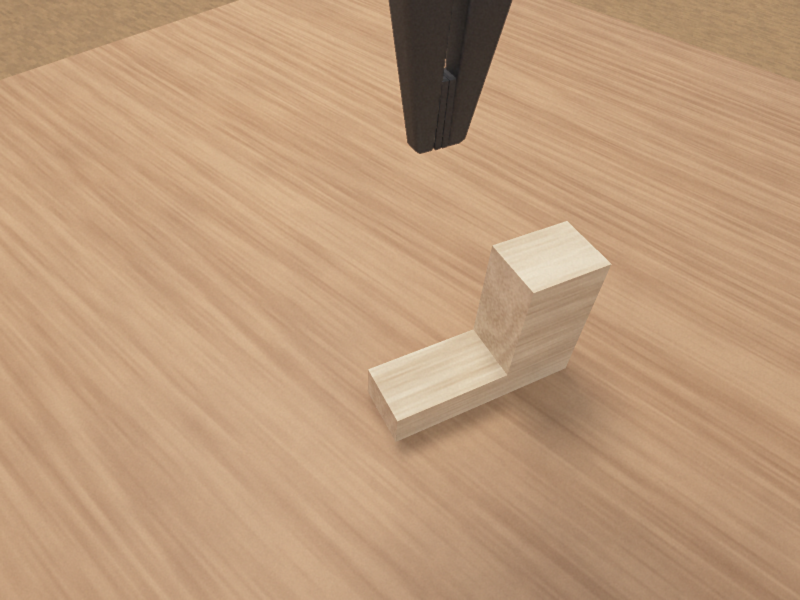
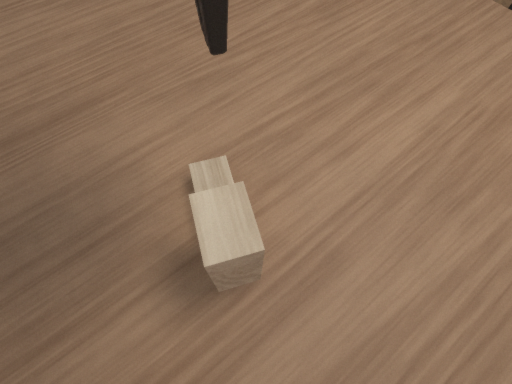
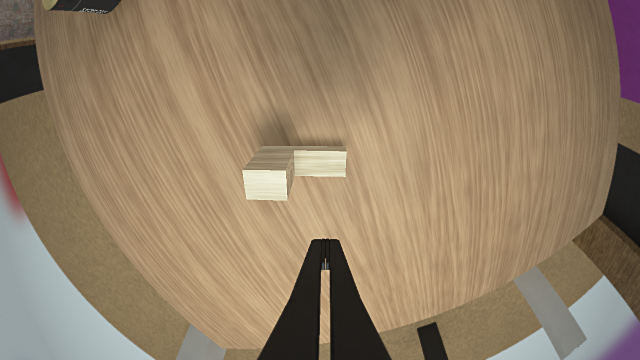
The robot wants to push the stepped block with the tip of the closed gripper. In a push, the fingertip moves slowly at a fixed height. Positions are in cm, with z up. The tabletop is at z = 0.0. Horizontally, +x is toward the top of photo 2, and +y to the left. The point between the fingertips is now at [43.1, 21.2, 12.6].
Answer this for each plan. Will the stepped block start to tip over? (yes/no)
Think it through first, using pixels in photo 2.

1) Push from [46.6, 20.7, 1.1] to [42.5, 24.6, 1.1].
Center of mass: [225, 228]
Path: [238, 144] to [183, 189]
The push is 1.1 cm up, and the edge of the base is 3.3 cm past the center of mass.
Tipping takes table friction over about 3.0, and most tables have less.
Answer: no
